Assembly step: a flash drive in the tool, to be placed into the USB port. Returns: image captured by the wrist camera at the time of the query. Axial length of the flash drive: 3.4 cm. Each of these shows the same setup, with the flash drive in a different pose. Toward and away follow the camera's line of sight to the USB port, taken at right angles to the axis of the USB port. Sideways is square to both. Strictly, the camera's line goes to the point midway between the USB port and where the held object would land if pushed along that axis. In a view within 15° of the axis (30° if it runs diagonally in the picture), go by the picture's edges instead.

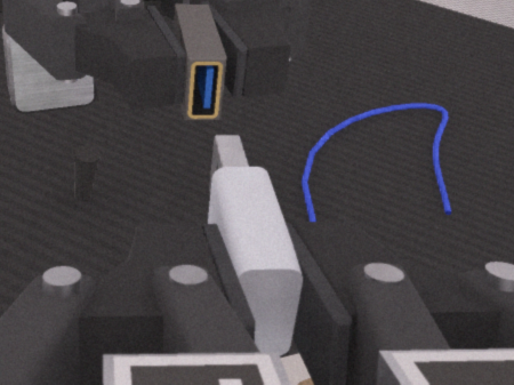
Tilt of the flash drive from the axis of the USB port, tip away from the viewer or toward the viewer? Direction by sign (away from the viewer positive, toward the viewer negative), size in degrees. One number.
0

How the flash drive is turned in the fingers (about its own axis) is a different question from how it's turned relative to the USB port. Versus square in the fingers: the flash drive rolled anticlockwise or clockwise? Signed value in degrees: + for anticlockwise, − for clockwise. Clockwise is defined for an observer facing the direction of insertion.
0

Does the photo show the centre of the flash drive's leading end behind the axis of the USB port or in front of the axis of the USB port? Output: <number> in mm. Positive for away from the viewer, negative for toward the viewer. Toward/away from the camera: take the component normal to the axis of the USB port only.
0.0

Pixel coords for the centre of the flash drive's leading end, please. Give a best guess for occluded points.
(223, 162)

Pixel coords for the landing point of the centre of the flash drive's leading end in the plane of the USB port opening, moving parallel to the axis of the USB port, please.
(204, 90)

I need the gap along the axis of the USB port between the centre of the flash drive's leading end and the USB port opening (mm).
24.9 mm

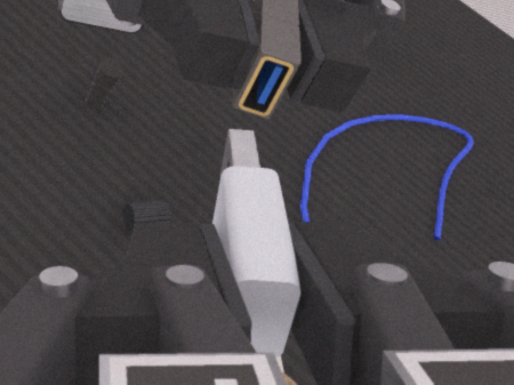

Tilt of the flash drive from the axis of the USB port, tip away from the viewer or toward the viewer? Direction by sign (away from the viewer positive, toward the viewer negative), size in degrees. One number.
2

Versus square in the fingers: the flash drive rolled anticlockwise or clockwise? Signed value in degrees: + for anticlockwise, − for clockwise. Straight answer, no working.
-2

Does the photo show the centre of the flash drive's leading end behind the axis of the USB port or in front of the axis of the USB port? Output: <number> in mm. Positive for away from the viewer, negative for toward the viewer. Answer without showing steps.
1.8

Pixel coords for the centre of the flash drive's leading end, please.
(236, 155)

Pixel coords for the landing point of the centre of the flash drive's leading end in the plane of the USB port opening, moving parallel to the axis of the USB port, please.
(240, 92)

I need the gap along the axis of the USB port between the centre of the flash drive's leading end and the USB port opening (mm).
18.1 mm

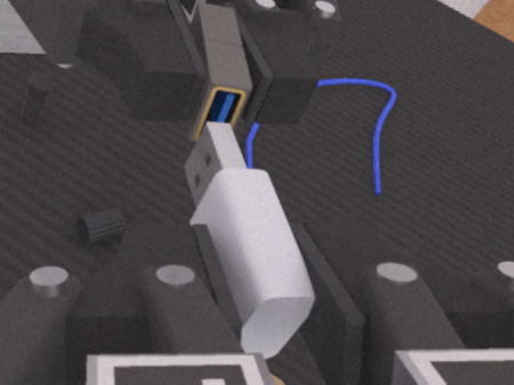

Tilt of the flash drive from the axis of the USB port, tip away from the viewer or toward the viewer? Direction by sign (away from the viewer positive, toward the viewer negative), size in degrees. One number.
-7

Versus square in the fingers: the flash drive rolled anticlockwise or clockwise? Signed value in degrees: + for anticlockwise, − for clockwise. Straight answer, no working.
-15

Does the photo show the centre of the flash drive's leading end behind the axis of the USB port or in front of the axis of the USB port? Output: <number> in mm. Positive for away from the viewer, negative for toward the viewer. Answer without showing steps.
-4.0

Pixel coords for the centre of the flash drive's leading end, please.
(206, 145)

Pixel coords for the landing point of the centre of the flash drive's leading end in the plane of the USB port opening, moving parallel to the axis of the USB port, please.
(200, 102)

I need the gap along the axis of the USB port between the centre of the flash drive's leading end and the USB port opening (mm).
11.4 mm

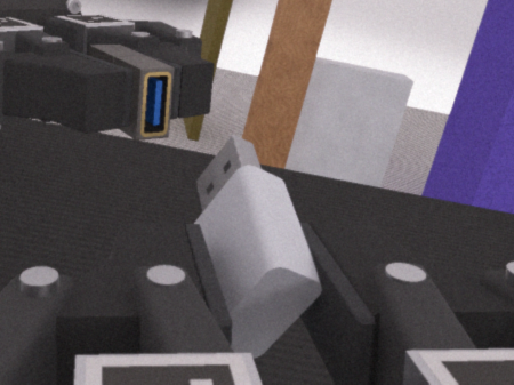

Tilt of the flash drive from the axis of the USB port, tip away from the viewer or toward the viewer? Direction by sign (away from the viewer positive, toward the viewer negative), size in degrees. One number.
12

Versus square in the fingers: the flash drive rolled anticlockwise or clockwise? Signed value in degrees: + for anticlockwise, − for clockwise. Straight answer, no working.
-29

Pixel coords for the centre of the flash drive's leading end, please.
(224, 162)

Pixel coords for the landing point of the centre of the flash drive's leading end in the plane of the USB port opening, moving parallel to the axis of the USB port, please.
(154, 121)

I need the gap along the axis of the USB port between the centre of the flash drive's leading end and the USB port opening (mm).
26.1 mm

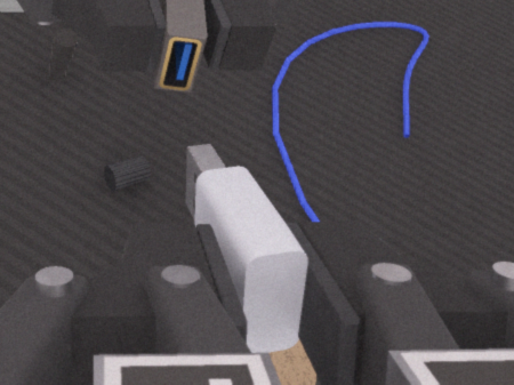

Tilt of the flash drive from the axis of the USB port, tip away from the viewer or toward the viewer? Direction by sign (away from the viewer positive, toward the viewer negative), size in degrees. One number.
17

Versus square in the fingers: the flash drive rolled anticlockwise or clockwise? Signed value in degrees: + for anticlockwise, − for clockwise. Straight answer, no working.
1

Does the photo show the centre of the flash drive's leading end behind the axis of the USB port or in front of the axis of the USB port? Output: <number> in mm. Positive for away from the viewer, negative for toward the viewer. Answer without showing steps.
4.4

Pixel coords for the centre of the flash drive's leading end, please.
(197, 173)

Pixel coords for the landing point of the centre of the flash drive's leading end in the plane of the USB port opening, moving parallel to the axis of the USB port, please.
(191, 79)

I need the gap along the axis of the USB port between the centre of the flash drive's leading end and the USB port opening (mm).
25.1 mm

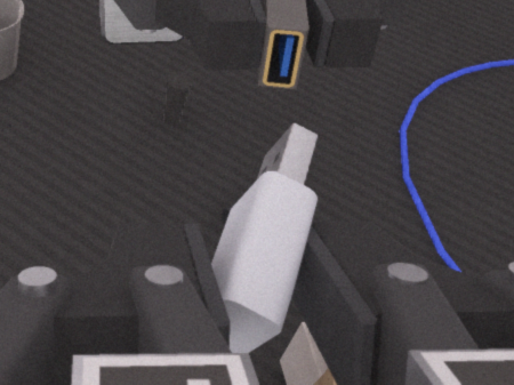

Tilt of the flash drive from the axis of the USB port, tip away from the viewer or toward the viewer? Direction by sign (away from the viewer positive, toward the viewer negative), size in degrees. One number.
-8

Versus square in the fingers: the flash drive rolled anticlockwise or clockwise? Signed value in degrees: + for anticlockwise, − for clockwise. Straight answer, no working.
-14

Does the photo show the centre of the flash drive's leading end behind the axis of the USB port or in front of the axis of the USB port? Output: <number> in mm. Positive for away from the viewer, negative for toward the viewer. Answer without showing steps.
-1.5

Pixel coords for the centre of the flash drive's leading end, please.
(290, 145)

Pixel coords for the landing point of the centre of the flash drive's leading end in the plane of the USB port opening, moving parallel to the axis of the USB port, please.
(284, 53)

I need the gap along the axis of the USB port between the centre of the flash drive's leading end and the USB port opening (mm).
27.2 mm

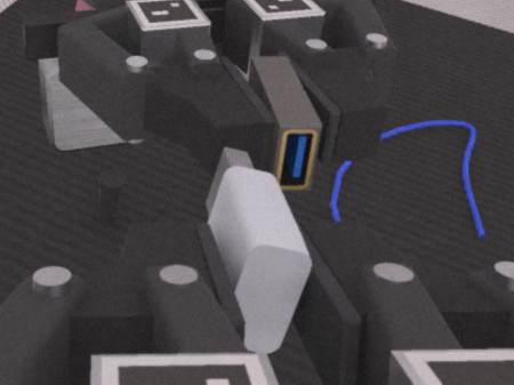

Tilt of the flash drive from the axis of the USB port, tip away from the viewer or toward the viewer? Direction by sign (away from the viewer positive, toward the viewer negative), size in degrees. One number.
9

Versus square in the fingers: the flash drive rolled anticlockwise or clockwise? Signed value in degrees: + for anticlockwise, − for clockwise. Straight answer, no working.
-14

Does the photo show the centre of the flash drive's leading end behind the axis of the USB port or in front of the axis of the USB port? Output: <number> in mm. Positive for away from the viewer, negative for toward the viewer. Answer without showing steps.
-6.1

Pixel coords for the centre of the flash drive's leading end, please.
(226, 177)

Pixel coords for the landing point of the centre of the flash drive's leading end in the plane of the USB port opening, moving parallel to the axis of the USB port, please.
(220, 156)

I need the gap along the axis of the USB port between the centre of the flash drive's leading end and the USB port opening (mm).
6.5 mm
